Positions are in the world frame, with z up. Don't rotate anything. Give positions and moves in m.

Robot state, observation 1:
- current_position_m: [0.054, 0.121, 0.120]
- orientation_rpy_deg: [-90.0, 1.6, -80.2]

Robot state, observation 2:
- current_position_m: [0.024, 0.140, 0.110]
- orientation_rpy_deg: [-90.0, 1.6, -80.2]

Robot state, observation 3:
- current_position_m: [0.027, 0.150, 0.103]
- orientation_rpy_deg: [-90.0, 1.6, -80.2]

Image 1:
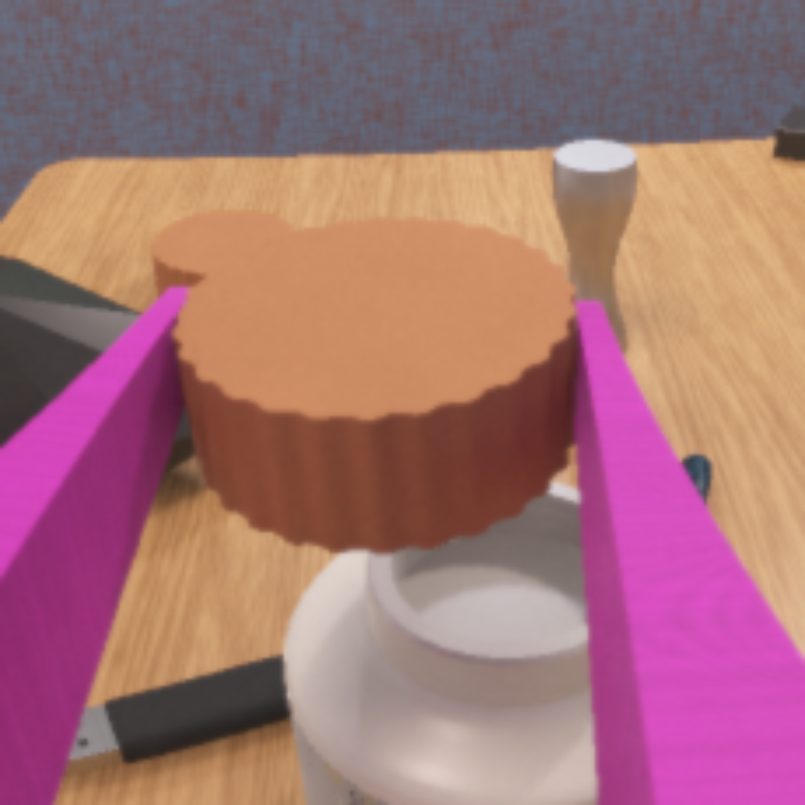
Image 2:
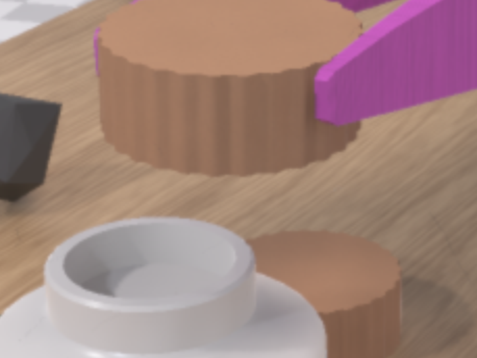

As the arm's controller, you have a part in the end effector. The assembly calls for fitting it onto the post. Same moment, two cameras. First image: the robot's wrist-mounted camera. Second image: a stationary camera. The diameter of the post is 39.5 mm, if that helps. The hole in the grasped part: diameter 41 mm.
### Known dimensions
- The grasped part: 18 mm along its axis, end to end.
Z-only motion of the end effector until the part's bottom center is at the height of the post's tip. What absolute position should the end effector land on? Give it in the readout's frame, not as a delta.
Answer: [0.027, 0.150, 0.075]
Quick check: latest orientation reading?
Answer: [-90.0, 1.6, -80.2]
